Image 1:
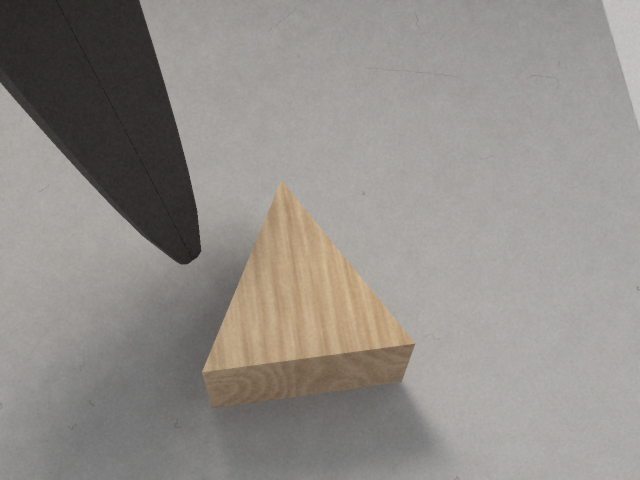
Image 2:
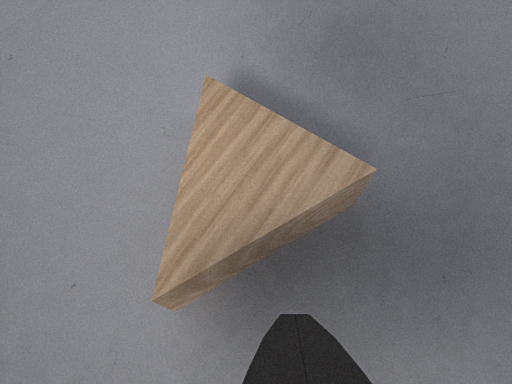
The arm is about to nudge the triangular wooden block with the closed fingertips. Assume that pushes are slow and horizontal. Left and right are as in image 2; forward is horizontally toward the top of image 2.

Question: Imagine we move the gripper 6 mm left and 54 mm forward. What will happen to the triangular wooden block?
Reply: It slides, and turns counterclockwise by about 20° (seen from above).
